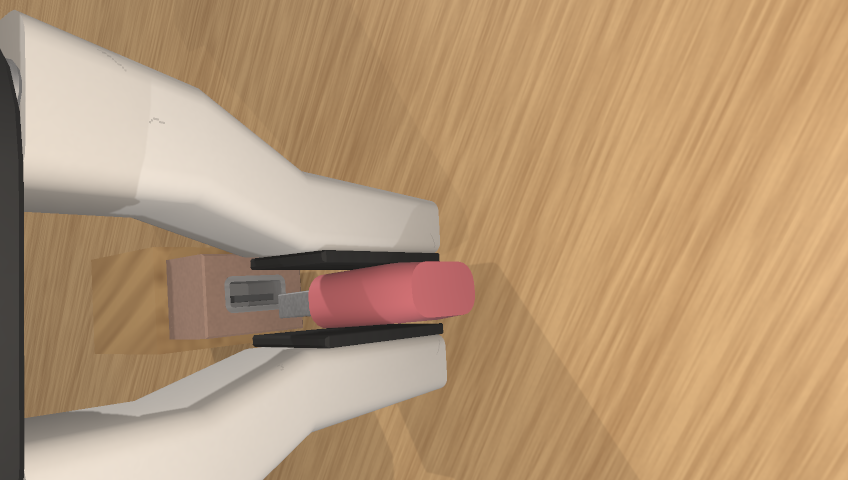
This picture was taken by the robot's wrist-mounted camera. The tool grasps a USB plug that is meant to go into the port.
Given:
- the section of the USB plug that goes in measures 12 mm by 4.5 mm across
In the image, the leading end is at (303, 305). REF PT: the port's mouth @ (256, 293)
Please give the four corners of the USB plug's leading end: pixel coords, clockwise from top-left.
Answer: (277, 294), (327, 292), (329, 314), (278, 318)
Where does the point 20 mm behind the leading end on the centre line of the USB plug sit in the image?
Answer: (373, 297)
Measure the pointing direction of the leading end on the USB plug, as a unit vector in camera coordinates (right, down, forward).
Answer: [-0.72, 0.13, 0.68]
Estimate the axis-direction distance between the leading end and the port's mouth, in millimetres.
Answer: 14
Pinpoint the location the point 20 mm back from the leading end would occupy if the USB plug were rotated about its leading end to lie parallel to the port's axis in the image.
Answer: (377, 300)
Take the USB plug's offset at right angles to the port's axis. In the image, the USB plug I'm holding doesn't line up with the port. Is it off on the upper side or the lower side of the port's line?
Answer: lower
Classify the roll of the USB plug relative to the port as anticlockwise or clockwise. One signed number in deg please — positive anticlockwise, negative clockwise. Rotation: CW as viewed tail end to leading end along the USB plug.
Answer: -1.0
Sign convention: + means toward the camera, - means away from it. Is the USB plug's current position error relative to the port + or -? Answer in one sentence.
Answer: The error is -.
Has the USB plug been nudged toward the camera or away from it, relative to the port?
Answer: Away from it
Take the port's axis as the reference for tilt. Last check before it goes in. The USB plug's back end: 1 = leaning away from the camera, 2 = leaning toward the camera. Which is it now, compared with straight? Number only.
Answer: 2
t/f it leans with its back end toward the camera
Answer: true
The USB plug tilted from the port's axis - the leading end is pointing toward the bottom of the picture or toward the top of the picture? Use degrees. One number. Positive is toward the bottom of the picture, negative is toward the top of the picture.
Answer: +1.7
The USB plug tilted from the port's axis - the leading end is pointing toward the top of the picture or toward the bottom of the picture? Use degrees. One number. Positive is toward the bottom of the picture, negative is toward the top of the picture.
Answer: +1.7
